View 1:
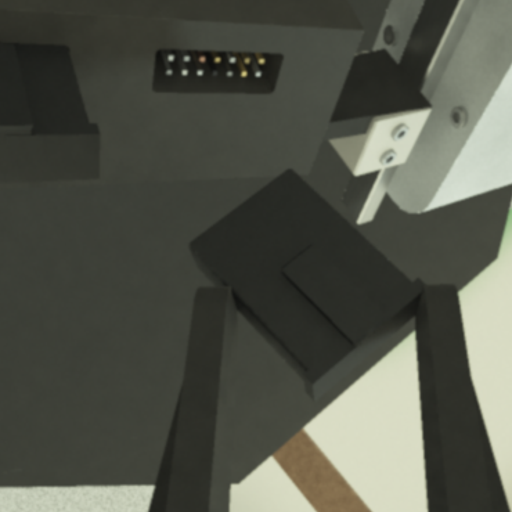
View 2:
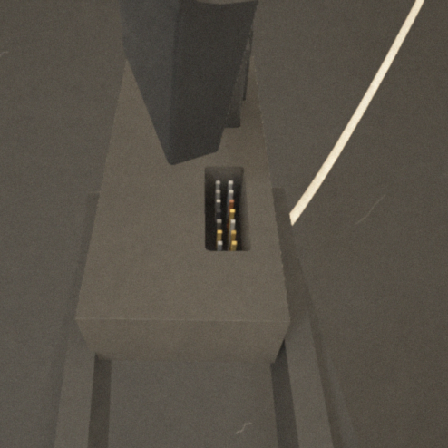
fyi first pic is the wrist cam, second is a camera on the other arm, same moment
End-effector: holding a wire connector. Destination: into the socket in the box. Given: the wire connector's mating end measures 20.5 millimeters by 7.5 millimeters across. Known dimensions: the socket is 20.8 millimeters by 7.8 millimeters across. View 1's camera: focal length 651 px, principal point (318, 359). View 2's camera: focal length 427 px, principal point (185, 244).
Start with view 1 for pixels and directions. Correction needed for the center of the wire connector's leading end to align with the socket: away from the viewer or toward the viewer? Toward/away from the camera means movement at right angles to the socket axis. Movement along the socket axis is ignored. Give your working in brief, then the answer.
View 1: leading end at (243, 217), socket at (218, 72)
View 2: leading end at (169, 98), socket at (226, 205)
Let g be the gap along the axis, d the offset away from view 1's camera, and s the offset to the right in view 1
s ≈ -4.9 mm
In view 1 it looks 20.3 mm out along the axis: 0.66 g + 0.75 d + 0.02 s = 20.3
In view 2 it looks 14.6 mm out along the axis: 0.68 g - 0.4 d - 0.62 s = 14.6
Solving: g = 21.7 mm, d = 8.1 mm
Final answer: Toward
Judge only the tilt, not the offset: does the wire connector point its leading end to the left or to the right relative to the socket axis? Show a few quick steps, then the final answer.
Leading end at (243, 217)
20 mm back along its center line: (328, 302)
If it were straight, that would be at (284, 322)
The difference has a component of 48.7 px to the right
At about 6.81 px/mm, that's 48.7 / 6.81 = 7.2 mm
Its rear end leans asin(7.2 / 20) = 21° that way, so its leading end points to the left
Final answer: Left
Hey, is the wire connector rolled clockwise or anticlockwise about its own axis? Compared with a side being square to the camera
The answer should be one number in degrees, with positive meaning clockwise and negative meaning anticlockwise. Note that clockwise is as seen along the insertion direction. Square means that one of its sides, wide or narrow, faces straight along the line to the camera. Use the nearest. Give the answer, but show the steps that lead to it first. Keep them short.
Across its leading end, its midline runs from (191, 256) to (292, 180)
Square to the camera, that would run from (198, 264) to (289, 170)
So it's rolled about 17° clockwise
Final answer: 17
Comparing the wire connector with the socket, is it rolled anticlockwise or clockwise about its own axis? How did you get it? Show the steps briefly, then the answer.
Across its leading end, its midline runs from (191, 256) to (292, 180)
Matched to the socket, that would run from (190, 240) to (290, 197)
So it's rolled about 22° anticlockwise
Final answer: Anticlockwise
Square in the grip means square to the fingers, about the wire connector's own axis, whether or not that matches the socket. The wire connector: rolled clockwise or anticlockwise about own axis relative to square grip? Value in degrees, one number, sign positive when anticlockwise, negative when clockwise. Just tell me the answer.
1
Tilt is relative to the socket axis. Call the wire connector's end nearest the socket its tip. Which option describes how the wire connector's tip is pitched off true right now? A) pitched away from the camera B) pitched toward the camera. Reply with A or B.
B
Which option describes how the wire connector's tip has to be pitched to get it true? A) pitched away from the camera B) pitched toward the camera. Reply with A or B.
A
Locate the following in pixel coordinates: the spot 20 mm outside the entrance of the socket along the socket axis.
(257, 164)
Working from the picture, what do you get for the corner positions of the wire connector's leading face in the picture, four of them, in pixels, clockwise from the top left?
(186, 243), (290, 165), (294, 194), (196, 268)
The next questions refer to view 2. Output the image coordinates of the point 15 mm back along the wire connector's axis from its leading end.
(173, 15)
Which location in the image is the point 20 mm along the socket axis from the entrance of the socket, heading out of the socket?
(234, 111)
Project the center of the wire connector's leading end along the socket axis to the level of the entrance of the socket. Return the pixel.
(174, 202)
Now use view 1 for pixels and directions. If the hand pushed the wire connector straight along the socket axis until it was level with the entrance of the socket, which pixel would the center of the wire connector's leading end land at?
(205, 120)
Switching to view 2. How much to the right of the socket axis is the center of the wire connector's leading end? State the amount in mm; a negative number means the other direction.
-9.4
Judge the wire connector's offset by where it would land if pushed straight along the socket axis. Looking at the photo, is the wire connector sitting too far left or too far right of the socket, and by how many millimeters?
Too far left, 9.4 mm
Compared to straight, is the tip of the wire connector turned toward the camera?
No
